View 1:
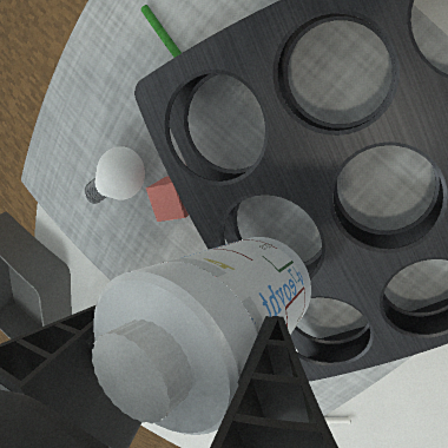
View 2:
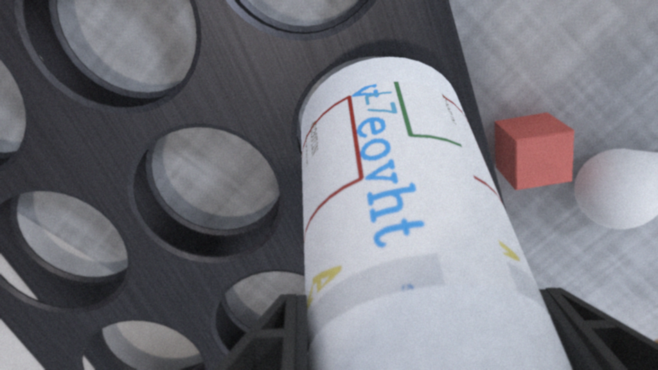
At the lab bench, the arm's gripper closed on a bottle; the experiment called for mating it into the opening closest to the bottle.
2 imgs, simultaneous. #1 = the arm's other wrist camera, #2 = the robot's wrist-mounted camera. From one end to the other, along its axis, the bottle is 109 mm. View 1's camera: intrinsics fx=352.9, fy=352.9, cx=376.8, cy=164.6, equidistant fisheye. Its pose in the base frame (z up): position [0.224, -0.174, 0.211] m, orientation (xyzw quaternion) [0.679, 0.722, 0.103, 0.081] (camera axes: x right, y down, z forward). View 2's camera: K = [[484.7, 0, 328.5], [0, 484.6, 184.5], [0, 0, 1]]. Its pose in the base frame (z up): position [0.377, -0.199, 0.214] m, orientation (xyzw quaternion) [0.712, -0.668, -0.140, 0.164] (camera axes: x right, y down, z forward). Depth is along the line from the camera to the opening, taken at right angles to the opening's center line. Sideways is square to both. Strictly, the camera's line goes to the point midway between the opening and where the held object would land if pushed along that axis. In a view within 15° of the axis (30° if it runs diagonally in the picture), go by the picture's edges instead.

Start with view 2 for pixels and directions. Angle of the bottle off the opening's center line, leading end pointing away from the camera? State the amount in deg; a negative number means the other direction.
-19.7

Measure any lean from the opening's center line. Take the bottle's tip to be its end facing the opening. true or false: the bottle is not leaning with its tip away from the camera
true

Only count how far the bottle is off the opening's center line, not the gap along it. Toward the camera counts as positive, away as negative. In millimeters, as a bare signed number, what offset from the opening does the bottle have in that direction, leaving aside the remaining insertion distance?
11.2
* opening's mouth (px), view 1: (270, 244)
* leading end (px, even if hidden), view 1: (264, 284)
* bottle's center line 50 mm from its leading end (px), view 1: (223, 314)
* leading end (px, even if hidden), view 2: (379, 123)
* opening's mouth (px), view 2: (373, 134)
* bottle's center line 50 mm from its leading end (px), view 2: (405, 247)
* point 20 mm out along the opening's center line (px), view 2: (379, 154)
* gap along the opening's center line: 22.9 mm
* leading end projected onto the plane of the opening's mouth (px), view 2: (372, 104)
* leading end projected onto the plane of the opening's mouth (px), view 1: (274, 262)

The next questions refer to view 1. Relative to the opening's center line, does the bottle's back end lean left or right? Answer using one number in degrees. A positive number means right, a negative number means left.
-11.8

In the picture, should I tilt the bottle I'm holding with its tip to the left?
Yes

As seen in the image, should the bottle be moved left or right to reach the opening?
Left

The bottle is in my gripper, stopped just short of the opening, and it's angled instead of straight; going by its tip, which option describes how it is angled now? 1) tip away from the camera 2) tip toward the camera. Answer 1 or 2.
1

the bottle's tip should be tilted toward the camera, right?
yes
